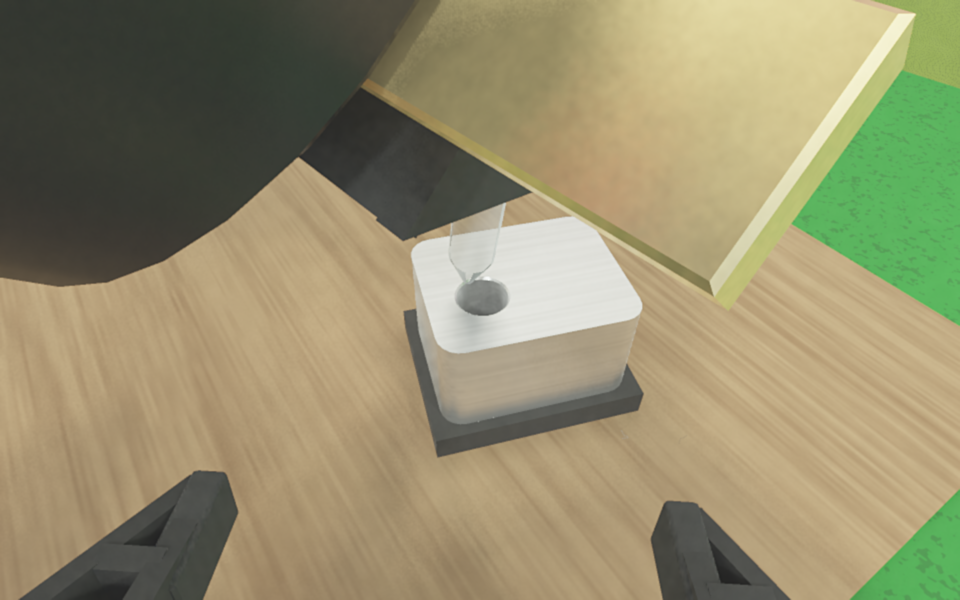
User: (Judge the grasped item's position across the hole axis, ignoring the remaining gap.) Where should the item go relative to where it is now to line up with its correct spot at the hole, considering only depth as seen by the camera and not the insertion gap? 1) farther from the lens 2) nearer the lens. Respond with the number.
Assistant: 2
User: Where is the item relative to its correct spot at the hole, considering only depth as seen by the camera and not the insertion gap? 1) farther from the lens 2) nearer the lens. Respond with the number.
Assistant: 1
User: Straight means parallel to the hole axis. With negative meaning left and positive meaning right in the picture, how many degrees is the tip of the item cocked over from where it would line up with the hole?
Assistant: -6°
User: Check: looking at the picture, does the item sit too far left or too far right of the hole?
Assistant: Too far left
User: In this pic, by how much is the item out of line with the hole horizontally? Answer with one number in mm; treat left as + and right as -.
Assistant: +3.7 mm
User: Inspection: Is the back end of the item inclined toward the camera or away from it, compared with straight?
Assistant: The back end is inclined 9° toward the camera.
